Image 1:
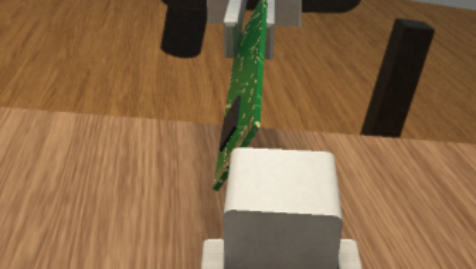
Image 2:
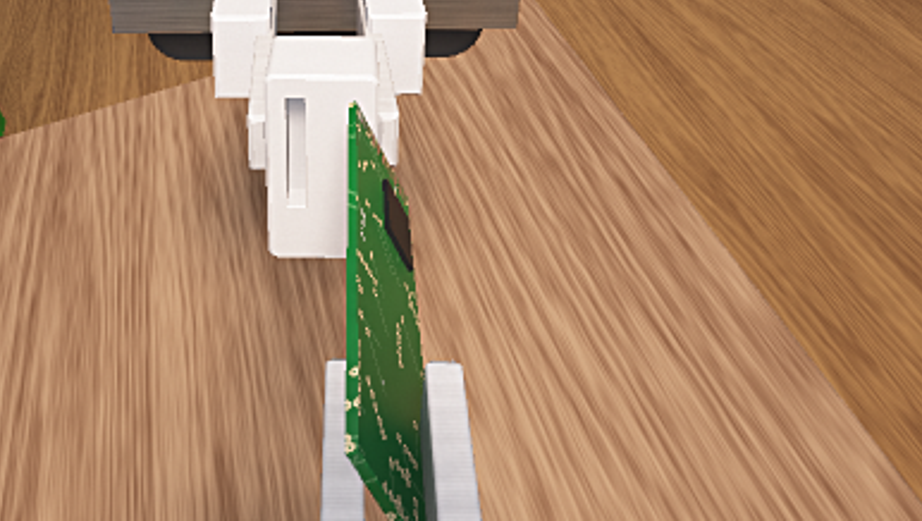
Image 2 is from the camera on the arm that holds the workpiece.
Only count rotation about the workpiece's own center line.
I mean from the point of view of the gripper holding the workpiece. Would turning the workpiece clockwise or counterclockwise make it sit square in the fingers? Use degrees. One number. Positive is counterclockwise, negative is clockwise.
-25
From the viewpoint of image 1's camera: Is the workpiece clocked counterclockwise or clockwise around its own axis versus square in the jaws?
clockwise
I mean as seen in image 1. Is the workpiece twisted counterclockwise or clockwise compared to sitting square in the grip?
clockwise
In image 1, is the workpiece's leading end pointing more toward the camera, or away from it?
toward
